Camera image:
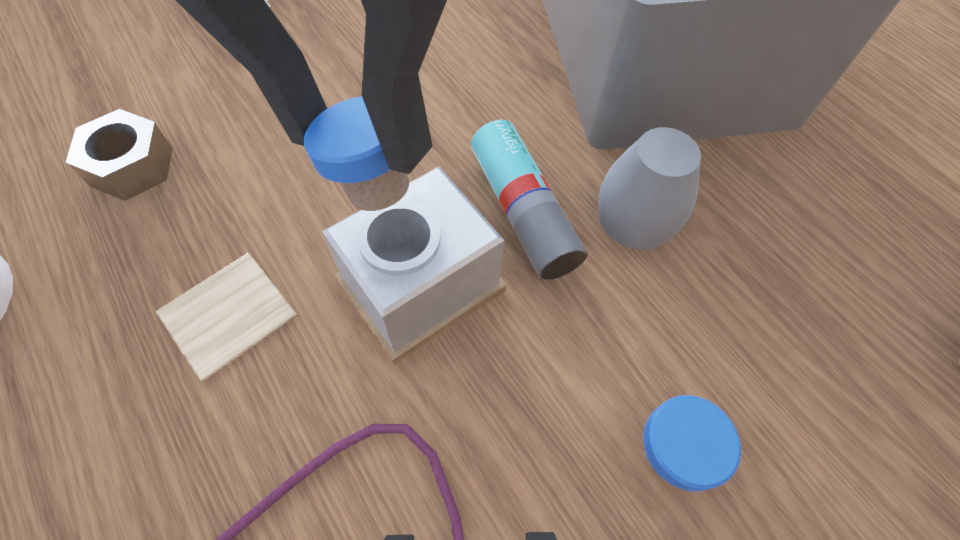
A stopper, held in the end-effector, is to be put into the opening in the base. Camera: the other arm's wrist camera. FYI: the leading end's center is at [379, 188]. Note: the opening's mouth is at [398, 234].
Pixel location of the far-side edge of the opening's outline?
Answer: [393, 208]
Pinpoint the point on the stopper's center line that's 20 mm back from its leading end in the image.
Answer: [357, 135]
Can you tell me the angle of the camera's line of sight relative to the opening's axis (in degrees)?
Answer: 32 degrees
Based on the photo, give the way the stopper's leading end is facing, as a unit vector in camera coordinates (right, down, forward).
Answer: [0.16, 0.62, 0.76]
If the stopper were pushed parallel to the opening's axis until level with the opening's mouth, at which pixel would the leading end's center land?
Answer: [387, 223]
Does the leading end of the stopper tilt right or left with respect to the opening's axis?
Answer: Right
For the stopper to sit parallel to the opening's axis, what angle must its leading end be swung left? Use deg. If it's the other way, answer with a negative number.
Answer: 7
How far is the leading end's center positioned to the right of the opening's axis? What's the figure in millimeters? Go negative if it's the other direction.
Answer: -3
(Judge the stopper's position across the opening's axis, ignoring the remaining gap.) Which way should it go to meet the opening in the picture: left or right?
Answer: Right
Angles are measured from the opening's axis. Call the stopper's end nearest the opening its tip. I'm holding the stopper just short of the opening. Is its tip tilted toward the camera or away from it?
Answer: Toward the camera.
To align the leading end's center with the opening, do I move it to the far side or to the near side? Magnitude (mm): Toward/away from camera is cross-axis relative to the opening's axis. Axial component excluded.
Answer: Near side, 5 mm
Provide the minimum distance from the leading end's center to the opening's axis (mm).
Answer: 6 mm
